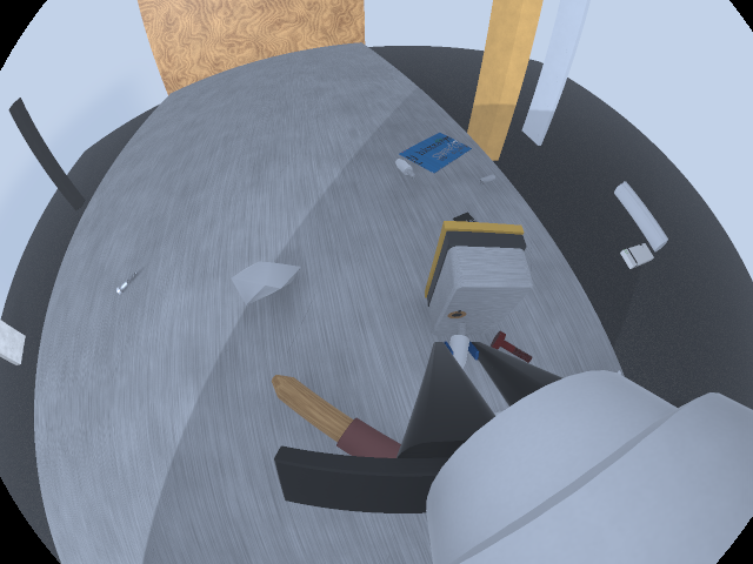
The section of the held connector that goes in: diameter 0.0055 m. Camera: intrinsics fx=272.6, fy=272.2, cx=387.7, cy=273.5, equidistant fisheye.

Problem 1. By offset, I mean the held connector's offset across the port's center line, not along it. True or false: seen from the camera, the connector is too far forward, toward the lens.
False

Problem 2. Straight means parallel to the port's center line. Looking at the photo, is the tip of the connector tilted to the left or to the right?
To the right.

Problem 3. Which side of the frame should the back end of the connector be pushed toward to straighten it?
Right

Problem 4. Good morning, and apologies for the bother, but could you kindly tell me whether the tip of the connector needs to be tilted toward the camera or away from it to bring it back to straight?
Toward

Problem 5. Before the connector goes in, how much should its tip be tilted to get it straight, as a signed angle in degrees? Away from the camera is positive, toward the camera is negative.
-11°

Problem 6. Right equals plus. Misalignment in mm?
3.0 mm

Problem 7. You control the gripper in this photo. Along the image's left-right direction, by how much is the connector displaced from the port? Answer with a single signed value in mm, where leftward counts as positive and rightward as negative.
-3.0 mm
